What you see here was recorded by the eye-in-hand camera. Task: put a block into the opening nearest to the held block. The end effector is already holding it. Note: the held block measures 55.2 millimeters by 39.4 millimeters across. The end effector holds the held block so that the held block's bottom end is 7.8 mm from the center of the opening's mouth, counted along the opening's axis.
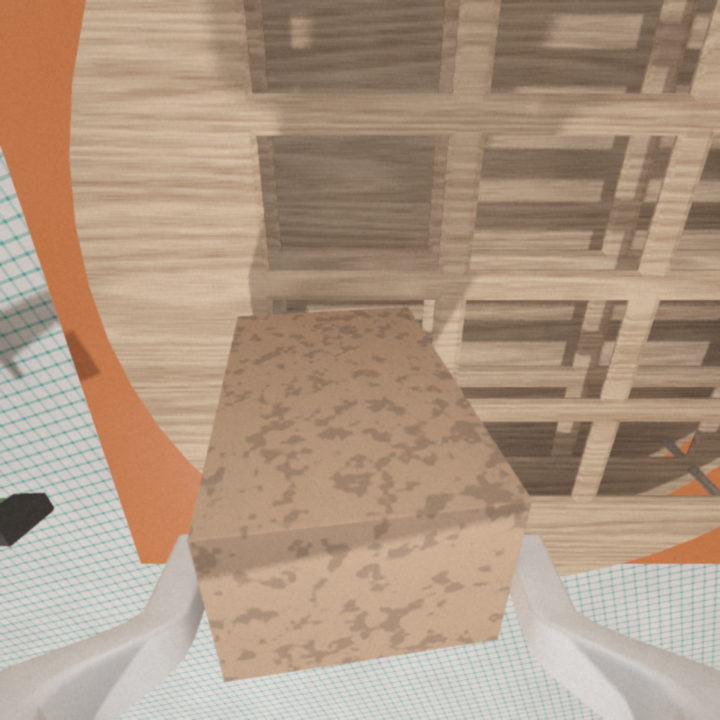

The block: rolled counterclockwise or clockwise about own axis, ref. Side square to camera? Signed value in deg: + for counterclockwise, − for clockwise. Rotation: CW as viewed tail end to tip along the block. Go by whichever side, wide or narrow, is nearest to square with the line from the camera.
-7
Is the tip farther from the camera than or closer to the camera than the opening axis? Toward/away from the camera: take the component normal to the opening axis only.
farther
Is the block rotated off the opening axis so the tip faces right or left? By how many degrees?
left, 8 degrees
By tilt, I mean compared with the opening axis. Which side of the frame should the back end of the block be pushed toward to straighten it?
Left
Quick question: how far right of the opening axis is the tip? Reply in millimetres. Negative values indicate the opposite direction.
-9.3
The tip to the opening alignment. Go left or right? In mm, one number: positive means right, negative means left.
9.3
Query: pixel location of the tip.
(326,364)
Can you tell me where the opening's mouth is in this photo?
(354,353)
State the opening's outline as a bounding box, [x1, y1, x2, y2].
[271, 301, 435, 400]
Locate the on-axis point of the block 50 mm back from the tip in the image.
(343,460)
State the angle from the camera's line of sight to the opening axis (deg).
27 degrees
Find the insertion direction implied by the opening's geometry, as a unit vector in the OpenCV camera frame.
[0.00, -0.47, 0.88]
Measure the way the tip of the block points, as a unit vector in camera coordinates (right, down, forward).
[-0.15, -0.47, 0.87]
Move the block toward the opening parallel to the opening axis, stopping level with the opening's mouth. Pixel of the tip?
(328,354)
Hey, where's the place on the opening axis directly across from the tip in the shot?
(353,364)
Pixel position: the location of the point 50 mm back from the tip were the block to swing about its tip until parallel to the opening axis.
(314,460)
